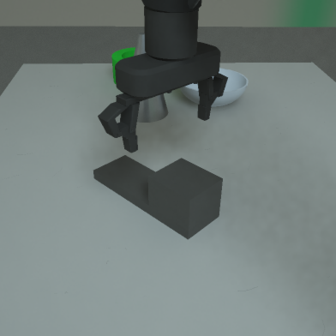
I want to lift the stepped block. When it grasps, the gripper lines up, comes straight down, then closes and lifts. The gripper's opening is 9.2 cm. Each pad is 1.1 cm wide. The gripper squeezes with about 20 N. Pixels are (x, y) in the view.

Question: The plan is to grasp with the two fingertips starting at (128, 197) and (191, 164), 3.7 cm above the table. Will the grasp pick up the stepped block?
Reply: Yes.
